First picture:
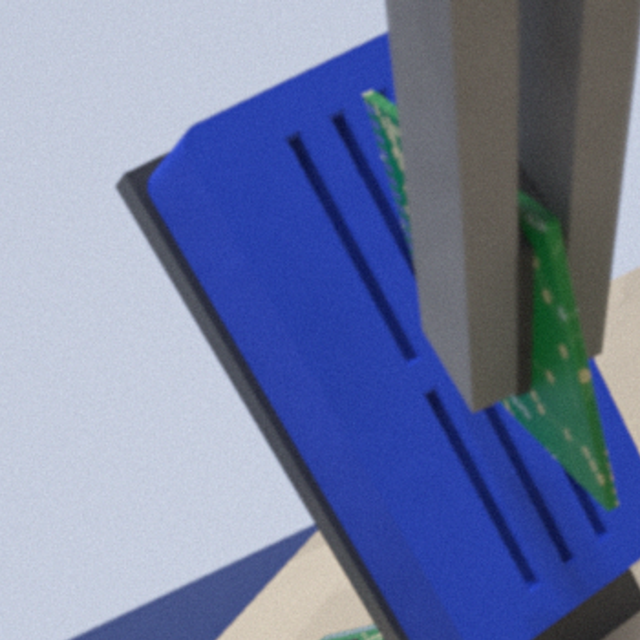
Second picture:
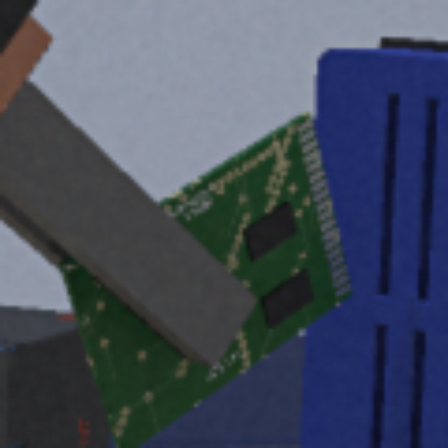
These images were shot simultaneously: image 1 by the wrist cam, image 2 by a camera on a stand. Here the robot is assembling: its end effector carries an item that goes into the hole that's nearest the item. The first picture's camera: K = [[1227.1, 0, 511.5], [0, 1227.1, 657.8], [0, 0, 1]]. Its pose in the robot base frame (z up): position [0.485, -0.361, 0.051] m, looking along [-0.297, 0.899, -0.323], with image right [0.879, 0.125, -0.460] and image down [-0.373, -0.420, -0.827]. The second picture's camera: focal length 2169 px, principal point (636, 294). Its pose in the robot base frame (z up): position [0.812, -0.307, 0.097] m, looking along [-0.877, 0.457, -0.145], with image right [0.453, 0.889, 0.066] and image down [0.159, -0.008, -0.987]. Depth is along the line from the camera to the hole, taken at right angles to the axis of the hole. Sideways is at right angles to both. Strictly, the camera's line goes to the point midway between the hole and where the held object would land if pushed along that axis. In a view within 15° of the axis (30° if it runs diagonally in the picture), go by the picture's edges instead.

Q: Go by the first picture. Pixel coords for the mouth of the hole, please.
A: (356, 251)

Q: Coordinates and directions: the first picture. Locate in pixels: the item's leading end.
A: (406, 222)

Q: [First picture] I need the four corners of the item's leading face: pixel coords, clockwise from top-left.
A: (361, 94), (372, 89), (445, 334), (436, 338)

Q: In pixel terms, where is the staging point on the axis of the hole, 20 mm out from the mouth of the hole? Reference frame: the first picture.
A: (404, 223)

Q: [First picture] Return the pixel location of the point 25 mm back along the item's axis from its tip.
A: (474, 282)

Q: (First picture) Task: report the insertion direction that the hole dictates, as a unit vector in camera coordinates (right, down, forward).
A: [-0.46, -0.09, 0.88]

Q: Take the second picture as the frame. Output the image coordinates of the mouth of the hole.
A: (387, 196)

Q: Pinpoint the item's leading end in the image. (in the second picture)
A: (330, 204)

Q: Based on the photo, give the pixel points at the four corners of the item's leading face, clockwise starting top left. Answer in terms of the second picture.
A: (305, 111), (311, 113), (353, 293), (347, 291)

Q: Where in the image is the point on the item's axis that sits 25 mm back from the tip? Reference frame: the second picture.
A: (230, 271)

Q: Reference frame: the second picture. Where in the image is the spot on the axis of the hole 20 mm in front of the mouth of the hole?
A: (331, 204)

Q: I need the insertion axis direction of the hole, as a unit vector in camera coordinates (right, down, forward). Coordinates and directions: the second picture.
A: [0.40, -0.11, 0.91]

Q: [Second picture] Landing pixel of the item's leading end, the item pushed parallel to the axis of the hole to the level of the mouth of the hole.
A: (387, 197)

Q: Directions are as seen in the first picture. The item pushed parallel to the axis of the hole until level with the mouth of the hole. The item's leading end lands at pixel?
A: (356, 252)

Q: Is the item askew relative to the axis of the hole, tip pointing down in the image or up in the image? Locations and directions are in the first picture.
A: up

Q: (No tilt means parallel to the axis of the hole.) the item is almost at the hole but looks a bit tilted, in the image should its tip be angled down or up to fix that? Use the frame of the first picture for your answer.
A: its tip should be angled down.

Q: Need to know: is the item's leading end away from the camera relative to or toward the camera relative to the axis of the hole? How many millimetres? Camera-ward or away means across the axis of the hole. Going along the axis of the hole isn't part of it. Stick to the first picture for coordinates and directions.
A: 0 mm

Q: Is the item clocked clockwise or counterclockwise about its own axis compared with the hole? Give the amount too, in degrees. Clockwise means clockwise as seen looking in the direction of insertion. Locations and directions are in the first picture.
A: clockwise, 2.3°
